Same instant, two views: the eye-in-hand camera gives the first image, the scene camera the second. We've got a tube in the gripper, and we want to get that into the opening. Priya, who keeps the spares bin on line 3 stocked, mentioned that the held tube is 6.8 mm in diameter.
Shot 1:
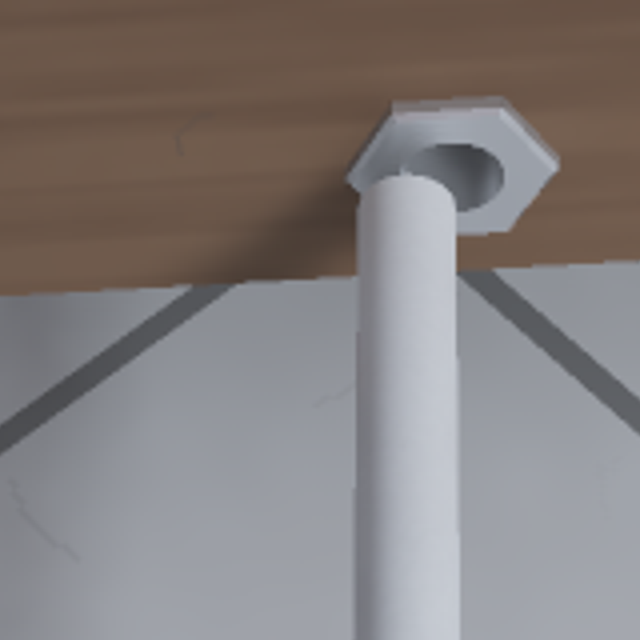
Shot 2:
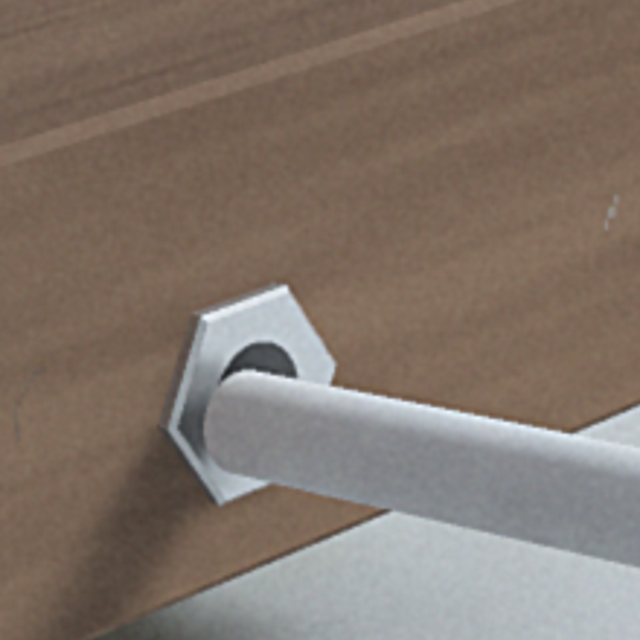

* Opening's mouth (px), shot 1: (452, 178)
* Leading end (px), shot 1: (406, 208)
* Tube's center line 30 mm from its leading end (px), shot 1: (406, 556)
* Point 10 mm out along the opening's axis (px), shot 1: (455, 291)
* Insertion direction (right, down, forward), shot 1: [-0.01, -0.89, 0.46]
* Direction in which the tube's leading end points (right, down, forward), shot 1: [0.01, -0.86, 0.50]
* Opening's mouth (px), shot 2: (257, 397)
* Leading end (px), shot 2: (243, 422)
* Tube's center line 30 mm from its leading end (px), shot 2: (573, 493)
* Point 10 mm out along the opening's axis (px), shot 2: (361, 425)
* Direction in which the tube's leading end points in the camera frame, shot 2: [-0.66, -0.22, 0.72]
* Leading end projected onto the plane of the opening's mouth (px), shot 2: (221, 416)
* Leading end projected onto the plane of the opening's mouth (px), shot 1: (406, 184)
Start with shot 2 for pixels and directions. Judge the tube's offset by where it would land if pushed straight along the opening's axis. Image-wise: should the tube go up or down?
Up
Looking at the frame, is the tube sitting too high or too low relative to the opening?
Too low
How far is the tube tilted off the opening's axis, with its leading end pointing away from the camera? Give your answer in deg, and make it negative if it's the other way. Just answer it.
2
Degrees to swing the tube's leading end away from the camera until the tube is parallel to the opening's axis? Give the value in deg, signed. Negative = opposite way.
-2
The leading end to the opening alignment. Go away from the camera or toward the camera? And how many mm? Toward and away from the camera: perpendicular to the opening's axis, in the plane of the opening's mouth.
Away, 2.7 mm
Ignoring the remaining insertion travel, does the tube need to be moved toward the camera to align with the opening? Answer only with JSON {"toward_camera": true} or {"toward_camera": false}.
{"toward_camera": false}
